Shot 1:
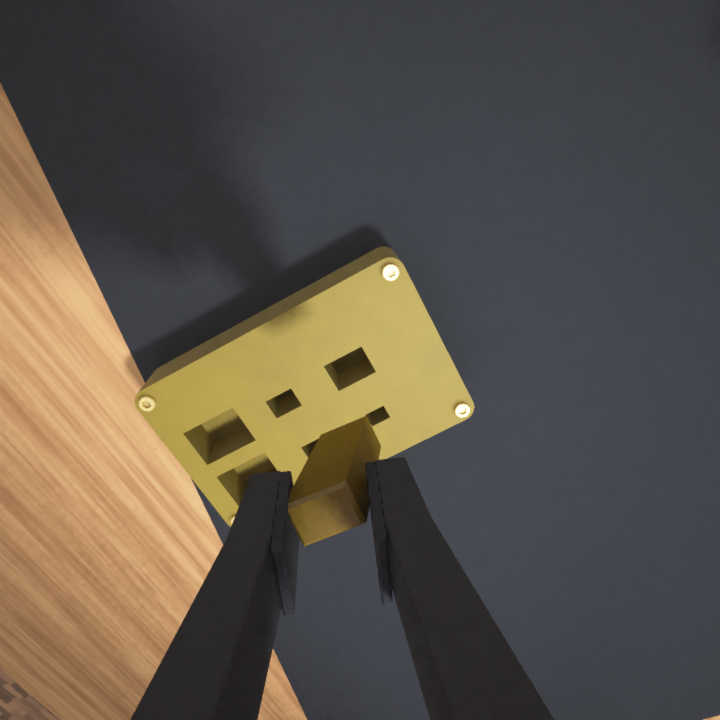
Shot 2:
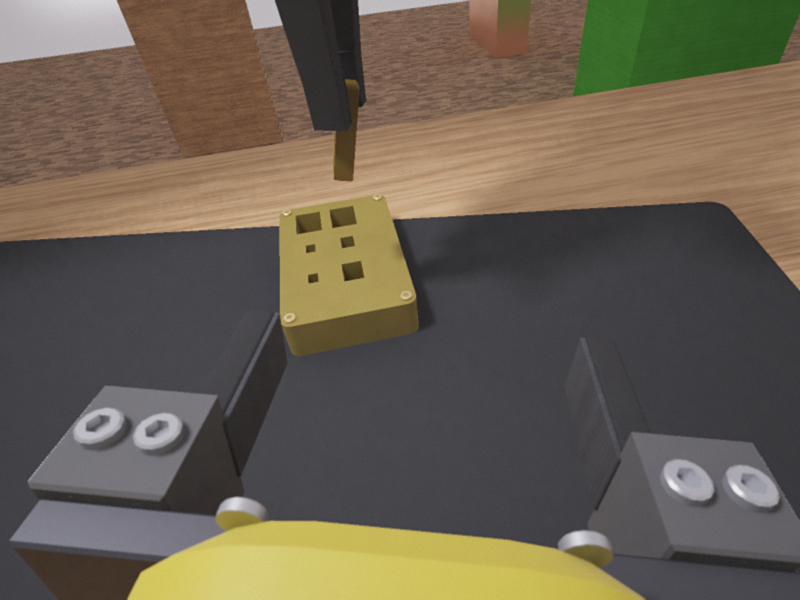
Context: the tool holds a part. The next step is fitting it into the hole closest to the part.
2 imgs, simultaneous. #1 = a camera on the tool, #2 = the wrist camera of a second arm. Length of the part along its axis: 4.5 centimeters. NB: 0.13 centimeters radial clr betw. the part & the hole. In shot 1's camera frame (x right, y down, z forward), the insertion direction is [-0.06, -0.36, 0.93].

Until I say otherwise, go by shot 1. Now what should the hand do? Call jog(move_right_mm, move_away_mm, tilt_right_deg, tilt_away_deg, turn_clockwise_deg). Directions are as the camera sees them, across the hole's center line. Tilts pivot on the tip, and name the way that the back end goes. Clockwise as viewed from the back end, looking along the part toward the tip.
jog(1.9, 4.3, 9, 11, -3)
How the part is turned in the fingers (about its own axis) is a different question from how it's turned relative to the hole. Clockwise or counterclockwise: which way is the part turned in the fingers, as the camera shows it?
counterclockwise
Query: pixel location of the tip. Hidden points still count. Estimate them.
(351, 439)
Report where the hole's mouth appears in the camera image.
(350, 369)
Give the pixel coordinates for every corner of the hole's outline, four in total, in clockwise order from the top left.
(323, 366), (361, 346), (376, 371), (338, 391)
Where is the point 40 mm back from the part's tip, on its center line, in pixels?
(328, 503)
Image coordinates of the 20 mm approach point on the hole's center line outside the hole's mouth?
(352, 390)
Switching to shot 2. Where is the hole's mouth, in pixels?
(352, 270)
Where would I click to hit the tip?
(342, 175)
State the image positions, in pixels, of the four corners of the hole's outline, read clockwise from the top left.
(341, 264), (361, 260), (364, 277), (344, 281)
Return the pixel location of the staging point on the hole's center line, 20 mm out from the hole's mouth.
(347, 244)
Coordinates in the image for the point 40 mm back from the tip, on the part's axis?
(347, 95)
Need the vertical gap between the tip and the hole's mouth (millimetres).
62.9 mm
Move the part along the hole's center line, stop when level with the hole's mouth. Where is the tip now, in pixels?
(360, 269)
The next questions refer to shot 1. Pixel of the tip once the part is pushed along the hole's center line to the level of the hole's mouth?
(344, 359)
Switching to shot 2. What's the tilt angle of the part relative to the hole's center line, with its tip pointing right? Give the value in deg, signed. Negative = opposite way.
-13
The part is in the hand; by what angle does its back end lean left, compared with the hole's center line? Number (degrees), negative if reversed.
-13
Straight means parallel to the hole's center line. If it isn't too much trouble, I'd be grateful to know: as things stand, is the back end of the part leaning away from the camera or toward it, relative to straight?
Away
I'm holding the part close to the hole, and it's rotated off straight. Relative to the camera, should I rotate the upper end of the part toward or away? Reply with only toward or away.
toward
